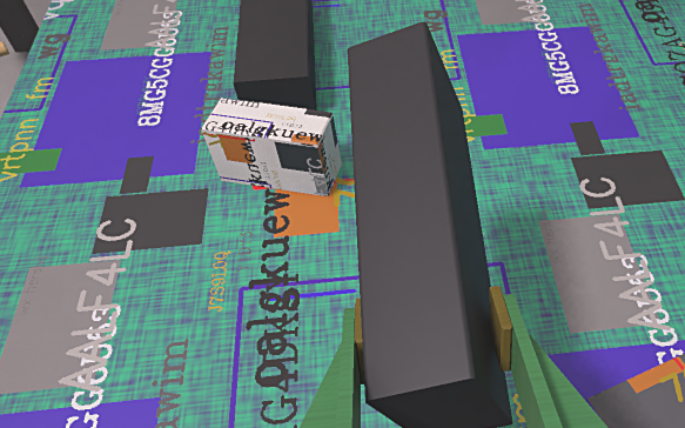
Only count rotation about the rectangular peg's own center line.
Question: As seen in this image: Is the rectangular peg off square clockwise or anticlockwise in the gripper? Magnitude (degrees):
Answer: anticlockwise, 19 degrees
